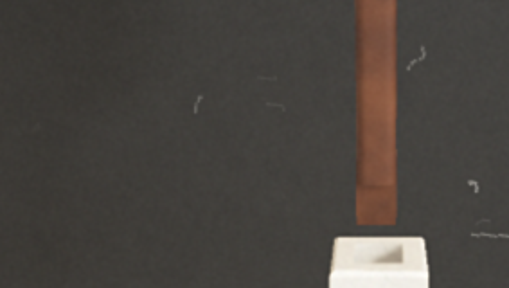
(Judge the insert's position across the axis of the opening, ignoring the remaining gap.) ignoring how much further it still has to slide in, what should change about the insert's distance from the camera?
make it closer
